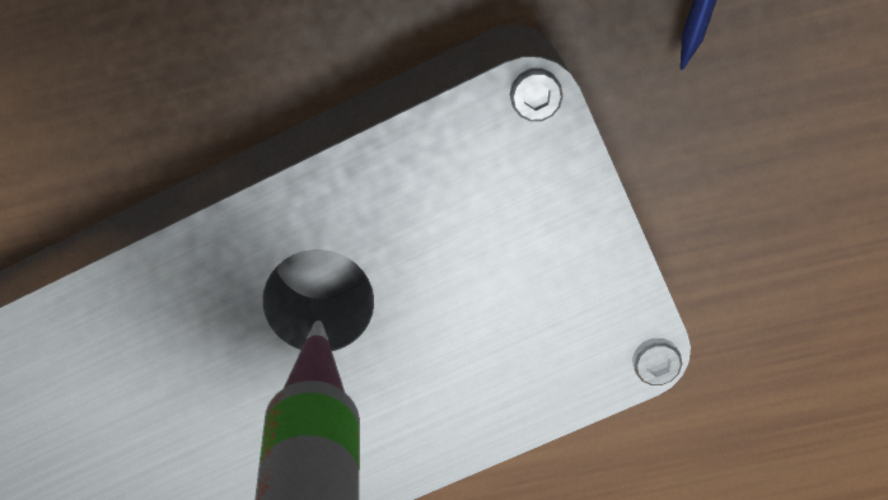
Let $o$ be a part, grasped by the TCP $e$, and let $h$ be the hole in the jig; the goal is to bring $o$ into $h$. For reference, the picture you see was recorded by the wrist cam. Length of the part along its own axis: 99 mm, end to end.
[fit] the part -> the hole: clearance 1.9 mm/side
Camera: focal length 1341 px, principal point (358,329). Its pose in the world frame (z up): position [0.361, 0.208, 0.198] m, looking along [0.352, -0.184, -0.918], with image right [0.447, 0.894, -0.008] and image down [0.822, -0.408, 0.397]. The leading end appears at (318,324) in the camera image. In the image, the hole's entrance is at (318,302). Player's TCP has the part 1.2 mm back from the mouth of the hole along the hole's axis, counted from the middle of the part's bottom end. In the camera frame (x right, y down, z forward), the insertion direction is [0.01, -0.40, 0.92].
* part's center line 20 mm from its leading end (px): (313,399)
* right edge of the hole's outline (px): (374,307)
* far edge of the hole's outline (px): (313,352)
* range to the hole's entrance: 19.0 cm
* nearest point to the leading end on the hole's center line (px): (318,305)
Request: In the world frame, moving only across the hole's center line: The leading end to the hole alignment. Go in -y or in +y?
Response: +y
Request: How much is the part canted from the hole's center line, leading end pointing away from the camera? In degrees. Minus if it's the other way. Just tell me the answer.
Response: -5
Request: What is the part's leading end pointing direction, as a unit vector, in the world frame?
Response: [-0.09, 0.04, -1.00]
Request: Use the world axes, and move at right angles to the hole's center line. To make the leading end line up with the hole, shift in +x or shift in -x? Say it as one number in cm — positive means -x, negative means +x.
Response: 0.3
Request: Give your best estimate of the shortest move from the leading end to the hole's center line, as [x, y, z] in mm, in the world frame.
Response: [-2.6, 1.3, 0.0]
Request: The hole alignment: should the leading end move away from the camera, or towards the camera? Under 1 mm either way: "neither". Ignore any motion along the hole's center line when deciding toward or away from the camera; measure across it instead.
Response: towards
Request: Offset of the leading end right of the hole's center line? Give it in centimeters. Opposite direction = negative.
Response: 0.0
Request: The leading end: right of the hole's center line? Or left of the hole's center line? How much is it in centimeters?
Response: 0.0 cm
